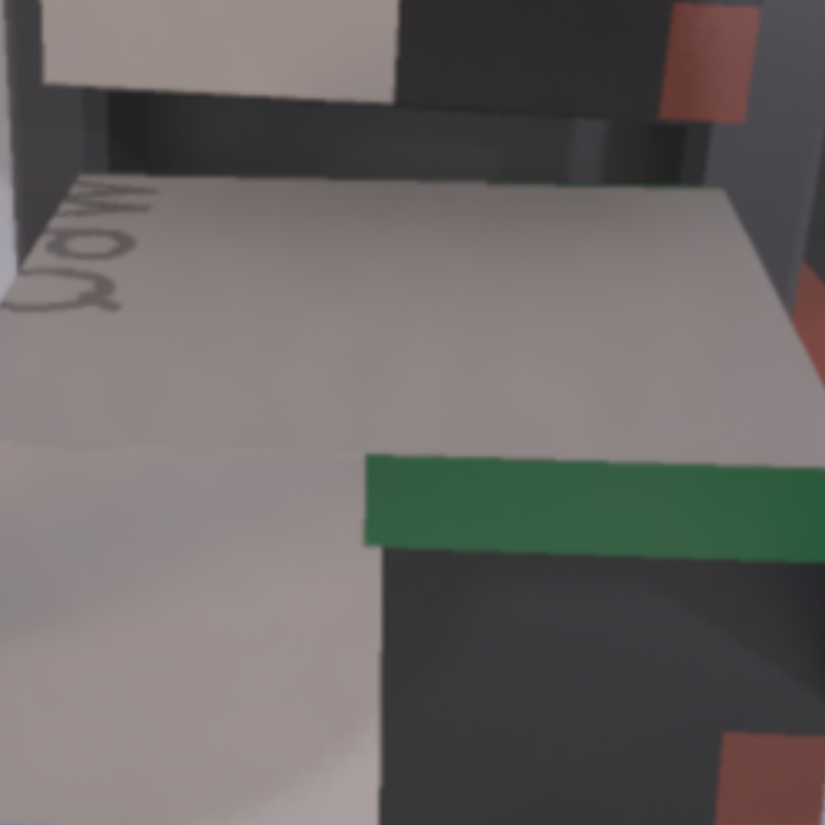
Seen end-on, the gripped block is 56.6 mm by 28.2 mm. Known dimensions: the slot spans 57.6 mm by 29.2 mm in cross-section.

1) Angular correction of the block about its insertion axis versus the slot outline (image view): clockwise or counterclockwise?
clockwise
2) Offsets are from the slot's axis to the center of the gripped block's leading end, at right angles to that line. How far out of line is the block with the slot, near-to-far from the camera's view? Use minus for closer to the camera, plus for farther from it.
-1.4 mm
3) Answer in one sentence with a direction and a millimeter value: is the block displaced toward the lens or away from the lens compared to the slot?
It is displaced 1.4 mm toward the lens.
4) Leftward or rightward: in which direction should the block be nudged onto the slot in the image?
Leftward
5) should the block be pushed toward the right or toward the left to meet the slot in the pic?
toward the left
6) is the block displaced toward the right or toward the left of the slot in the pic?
toward the right
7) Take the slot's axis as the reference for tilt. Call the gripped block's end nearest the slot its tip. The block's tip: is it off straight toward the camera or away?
Away, by 5.8°.
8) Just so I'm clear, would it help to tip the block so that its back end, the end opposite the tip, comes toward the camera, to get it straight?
No
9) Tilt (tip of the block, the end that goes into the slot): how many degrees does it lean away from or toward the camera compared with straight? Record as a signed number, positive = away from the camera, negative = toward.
5.8°
